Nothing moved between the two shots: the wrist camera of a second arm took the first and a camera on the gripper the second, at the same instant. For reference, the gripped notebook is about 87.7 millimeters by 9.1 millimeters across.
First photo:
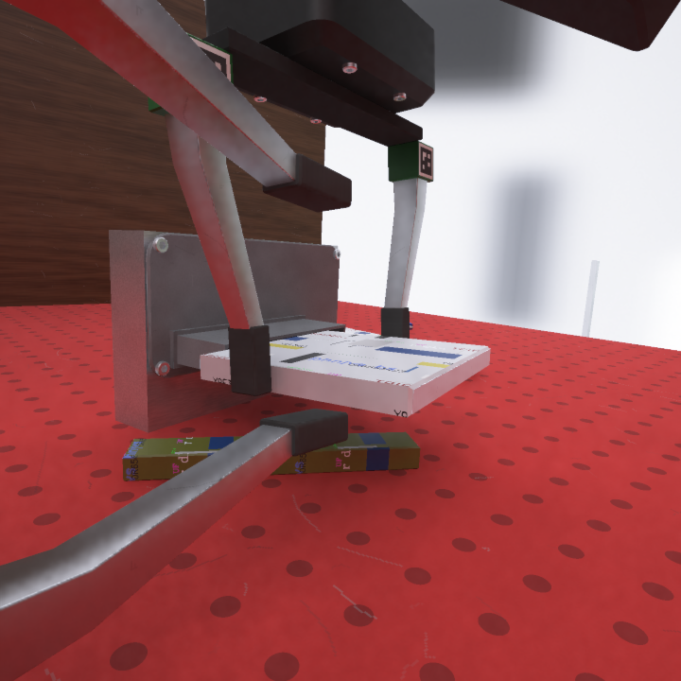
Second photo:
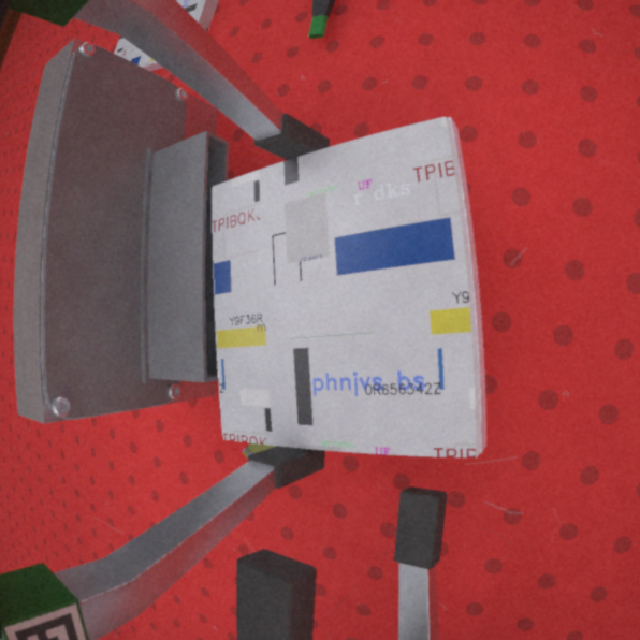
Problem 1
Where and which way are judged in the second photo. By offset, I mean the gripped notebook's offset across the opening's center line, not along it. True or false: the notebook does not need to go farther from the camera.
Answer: False

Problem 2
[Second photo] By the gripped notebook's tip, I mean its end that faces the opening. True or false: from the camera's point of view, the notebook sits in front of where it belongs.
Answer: True

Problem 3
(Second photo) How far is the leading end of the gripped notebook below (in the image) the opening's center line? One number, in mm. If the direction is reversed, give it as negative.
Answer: 20.8

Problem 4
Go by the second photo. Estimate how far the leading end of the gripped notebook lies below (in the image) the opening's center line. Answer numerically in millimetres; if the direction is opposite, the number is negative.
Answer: 20.8

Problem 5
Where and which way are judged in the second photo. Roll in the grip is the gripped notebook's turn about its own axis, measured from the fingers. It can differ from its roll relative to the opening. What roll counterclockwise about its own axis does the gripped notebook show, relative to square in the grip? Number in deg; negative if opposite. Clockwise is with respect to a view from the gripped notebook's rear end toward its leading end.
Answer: -0.2

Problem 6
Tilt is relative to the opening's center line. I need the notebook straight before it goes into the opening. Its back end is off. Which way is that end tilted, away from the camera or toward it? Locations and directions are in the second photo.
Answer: Toward the camera.

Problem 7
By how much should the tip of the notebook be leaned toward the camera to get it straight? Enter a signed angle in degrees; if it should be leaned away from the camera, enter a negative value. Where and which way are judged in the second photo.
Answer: 1.7°

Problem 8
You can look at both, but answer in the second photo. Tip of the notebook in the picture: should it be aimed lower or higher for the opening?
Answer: higher

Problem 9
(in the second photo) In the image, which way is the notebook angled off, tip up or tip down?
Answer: Tip down
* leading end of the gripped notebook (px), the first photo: (272, 350)
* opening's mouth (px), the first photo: (294, 346)
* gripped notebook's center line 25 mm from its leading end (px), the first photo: (319, 356)
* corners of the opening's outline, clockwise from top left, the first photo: (227, 348), (344, 327), (343, 344), (227, 371)
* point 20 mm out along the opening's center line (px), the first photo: (328, 352)
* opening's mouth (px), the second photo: (214, 252)
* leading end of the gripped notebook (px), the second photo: (221, 310)
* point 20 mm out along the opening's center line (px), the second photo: (259, 244)
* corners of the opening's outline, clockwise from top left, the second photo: (209, 135), (226, 143), (225, 375), (207, 377)
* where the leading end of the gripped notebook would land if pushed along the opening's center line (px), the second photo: (212, 311)
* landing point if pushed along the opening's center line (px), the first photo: (265, 349)

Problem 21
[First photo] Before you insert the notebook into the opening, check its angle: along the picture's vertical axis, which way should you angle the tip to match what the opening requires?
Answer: Up
